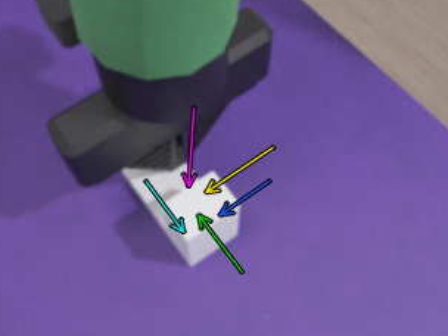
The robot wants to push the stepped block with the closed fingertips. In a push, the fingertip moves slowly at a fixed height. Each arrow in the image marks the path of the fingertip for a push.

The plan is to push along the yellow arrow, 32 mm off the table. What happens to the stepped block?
It slides along with almost no turn.
